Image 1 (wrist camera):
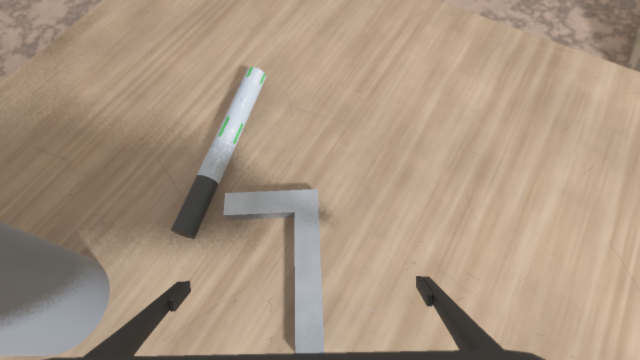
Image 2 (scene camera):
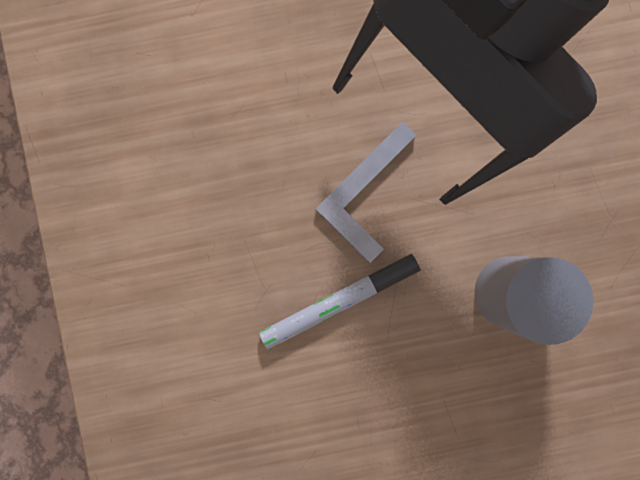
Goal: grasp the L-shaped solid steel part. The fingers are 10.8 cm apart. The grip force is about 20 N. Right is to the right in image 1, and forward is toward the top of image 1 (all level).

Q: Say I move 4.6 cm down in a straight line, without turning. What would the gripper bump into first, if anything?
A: Nothing
